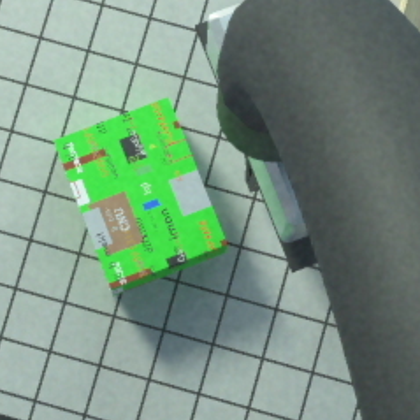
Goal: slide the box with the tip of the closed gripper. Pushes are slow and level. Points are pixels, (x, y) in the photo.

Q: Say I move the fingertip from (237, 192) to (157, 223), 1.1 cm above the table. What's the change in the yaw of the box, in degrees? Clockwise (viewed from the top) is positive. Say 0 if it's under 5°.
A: 20
